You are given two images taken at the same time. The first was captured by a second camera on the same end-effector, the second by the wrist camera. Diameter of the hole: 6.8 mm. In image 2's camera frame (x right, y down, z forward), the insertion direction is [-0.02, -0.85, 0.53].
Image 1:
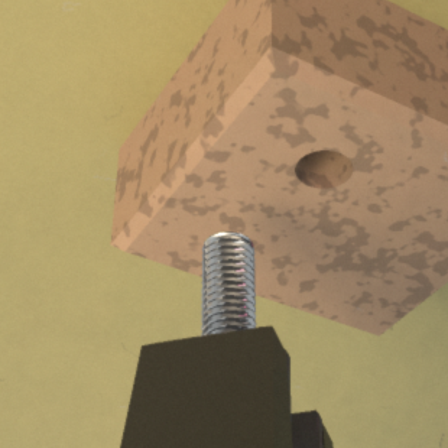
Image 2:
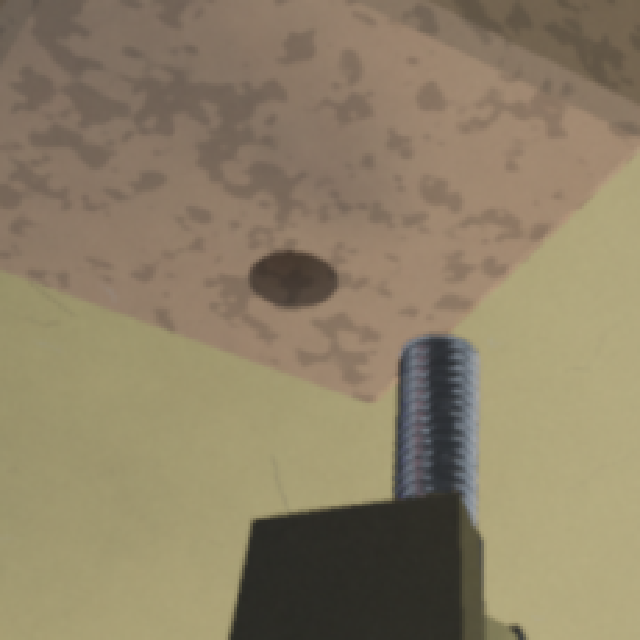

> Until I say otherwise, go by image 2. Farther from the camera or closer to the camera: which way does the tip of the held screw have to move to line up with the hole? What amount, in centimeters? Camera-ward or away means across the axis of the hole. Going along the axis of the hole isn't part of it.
0.31 cm farther
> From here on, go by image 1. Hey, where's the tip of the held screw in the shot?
(228, 245)
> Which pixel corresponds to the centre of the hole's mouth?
(324, 169)
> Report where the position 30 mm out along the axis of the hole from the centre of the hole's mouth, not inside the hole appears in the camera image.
(331, 397)
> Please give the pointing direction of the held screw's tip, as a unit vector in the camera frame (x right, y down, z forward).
[-0.04, -0.84, 0.54]
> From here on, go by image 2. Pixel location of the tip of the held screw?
(439, 355)
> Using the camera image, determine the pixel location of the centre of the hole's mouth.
(293, 280)
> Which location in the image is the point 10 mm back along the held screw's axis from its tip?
(435, 472)
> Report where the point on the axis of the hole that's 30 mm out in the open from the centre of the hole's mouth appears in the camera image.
(272, 633)
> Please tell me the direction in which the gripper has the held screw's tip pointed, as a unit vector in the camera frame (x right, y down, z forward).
[0.01, -0.85, 0.53]
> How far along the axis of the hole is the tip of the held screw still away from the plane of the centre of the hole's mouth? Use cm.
0.88 cm
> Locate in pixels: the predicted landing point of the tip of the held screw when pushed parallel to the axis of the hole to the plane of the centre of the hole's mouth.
(439, 259)
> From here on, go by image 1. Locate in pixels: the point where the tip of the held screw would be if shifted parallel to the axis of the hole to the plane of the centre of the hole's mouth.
(229, 185)
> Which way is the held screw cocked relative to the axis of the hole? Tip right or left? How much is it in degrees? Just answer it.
1° left
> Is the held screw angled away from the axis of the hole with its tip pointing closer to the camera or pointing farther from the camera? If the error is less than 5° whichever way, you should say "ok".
ok
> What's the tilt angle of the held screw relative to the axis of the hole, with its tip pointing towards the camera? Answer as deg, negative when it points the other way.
-1
